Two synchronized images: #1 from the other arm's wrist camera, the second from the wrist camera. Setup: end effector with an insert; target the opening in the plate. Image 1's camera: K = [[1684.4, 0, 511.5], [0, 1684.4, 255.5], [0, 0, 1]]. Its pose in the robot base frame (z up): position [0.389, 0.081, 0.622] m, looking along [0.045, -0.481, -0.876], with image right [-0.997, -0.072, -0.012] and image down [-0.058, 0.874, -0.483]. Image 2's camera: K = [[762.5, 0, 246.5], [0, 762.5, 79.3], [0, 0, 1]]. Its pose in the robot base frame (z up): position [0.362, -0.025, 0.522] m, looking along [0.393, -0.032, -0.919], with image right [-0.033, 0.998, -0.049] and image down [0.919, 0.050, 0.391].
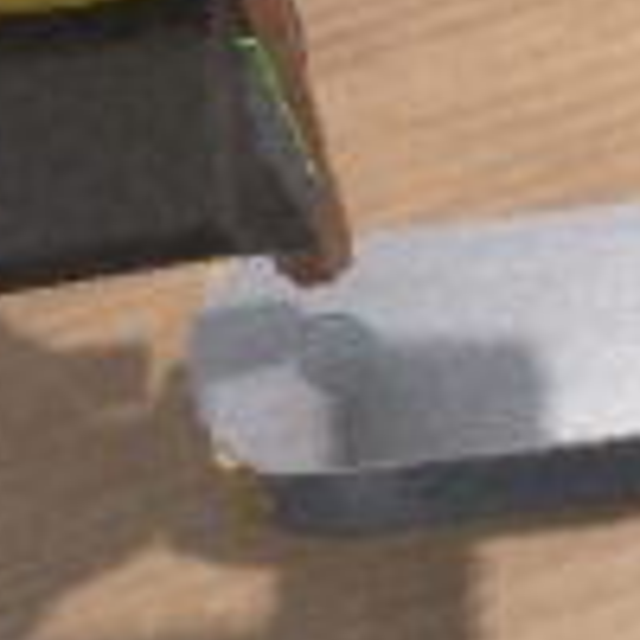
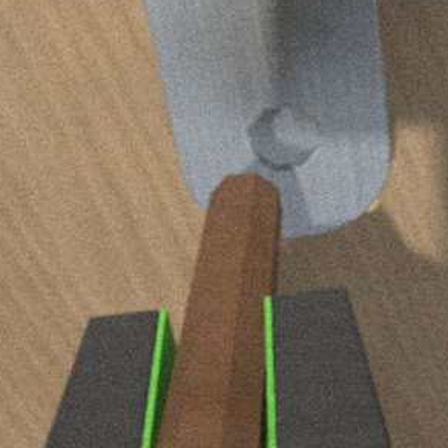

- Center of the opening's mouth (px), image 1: (333, 351)
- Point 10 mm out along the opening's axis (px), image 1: (325, 320)
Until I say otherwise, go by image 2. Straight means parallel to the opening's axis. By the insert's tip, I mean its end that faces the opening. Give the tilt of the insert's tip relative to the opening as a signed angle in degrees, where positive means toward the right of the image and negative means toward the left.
+2°
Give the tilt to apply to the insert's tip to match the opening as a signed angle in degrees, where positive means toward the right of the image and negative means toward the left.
-2°
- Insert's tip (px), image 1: (314, 252)
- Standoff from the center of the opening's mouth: 19.1 mm
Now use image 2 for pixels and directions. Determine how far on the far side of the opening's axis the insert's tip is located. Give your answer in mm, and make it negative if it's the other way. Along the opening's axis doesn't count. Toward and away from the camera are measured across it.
+1.3
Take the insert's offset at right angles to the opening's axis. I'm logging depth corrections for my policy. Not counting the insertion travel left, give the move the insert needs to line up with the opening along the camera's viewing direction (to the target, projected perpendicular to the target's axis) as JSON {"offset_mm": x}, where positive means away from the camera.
{"offset_mm": -1.3}
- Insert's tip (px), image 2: (246, 202)
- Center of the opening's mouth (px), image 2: (284, 139)
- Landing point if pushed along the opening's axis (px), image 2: (251, 143)
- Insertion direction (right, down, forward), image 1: [0.01, 0.48, 0.88]
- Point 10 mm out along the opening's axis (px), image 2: (284, 167)
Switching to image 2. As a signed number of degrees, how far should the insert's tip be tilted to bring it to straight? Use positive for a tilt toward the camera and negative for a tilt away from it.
-3°
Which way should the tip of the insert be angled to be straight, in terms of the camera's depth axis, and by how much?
Away from the camera, 3°
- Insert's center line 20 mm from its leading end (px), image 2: (234, 291)
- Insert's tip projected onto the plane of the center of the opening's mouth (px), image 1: (329, 316)
